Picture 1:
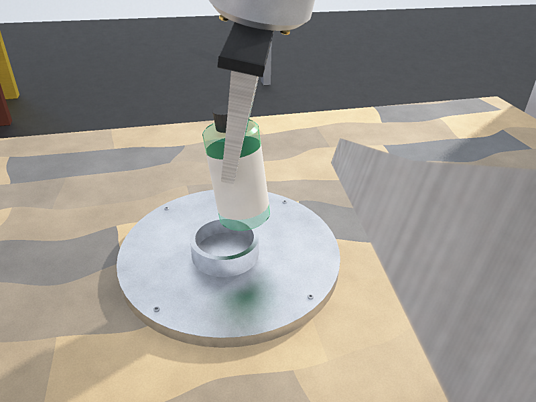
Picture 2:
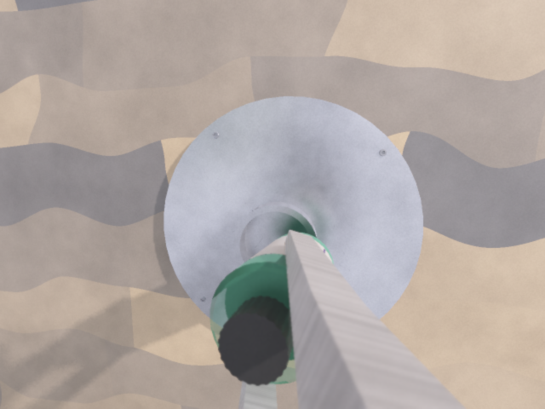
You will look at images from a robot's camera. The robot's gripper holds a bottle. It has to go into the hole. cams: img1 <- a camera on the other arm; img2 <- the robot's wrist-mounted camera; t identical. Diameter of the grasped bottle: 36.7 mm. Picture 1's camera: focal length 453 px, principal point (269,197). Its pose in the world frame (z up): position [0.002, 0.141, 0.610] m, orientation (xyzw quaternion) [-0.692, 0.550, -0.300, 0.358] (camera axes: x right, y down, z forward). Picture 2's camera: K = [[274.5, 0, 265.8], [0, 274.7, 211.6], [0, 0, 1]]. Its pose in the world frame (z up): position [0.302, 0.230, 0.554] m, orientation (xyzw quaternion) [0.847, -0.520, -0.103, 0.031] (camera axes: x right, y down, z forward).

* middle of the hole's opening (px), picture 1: (224,236)
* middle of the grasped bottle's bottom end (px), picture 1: (245,217)
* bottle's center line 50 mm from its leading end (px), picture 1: (234,154)
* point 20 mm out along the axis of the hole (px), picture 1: (223,215)
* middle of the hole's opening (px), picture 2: (274,247)
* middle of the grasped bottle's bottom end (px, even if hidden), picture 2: (298,266)
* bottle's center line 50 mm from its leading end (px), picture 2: (279,301)
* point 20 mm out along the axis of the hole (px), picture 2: (270,258)
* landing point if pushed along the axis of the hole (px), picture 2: (299,255)
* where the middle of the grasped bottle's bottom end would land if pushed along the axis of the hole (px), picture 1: (245,237)
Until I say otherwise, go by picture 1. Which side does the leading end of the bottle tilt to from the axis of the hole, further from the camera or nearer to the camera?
nearer
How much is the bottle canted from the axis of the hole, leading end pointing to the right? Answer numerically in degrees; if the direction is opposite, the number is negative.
7
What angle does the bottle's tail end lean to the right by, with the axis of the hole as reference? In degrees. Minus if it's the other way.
-7
